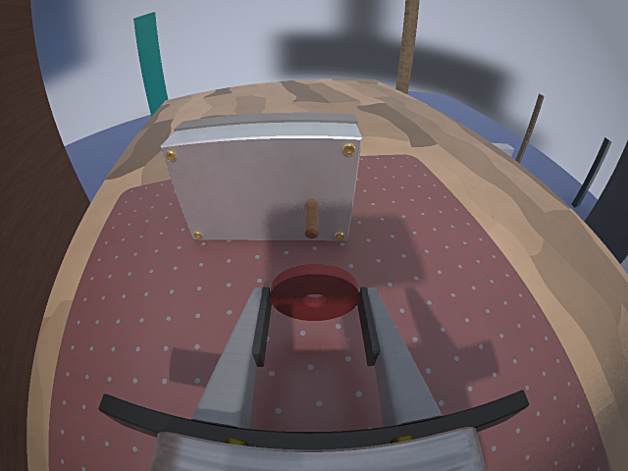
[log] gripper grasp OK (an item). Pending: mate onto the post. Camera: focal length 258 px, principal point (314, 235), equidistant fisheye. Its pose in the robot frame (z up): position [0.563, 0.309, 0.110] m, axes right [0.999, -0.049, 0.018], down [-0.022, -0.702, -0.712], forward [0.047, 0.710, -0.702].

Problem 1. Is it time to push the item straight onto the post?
Yes. It's lined up and straight, so slide it straight on.
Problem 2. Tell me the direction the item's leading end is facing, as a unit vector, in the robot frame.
[0.04, 1.00, -0.01]
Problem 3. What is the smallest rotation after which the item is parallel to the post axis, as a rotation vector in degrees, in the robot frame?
[0, 0, 0]
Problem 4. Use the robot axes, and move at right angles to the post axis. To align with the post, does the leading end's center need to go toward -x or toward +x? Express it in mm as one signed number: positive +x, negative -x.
-1.0
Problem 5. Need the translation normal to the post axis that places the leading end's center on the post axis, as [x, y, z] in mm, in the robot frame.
[-1.0, 0.0, -0.5]
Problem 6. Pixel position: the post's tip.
(311, 235)
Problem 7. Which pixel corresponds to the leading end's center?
(314, 290)
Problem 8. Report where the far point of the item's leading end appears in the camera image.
(314, 311)
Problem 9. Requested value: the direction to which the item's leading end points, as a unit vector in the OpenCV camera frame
[-0.01, -0.70, 0.72]
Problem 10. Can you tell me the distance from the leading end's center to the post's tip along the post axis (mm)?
29.2 mm
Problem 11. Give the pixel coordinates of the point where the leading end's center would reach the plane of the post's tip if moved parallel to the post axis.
(314, 235)
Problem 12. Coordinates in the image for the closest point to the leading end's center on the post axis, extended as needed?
(312, 291)
